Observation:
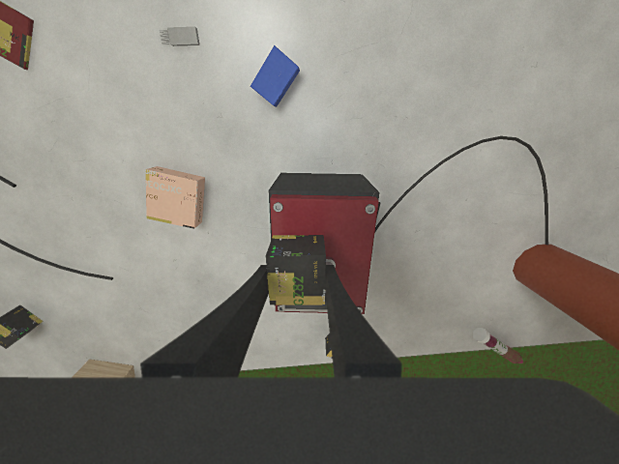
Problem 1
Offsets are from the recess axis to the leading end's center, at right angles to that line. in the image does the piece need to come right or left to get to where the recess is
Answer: right
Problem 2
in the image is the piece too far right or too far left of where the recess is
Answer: too far left
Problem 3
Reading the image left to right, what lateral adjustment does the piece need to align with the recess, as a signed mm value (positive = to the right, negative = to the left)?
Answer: +7 mm
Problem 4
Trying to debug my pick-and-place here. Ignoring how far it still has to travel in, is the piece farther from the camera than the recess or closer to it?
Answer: Closer
